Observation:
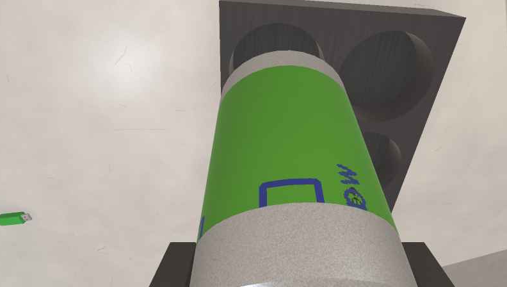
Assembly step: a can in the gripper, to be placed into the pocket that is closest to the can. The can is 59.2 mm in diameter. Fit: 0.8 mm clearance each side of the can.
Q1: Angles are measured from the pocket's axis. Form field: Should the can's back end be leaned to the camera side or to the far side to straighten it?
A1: The back end should be leaned 14° to the camera side.
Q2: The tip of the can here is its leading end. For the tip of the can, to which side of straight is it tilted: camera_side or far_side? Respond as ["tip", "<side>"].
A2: ["tip", "camera_side"]
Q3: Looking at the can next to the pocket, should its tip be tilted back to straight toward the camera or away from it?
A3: Its tip should be tilted back away from the camera.
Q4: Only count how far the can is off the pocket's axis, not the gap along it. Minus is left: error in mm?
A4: 1.3 mm
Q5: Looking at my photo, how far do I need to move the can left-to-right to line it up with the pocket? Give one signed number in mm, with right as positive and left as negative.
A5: -1.3 mm
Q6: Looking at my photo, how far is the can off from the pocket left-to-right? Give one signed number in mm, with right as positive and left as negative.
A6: +1.3 mm
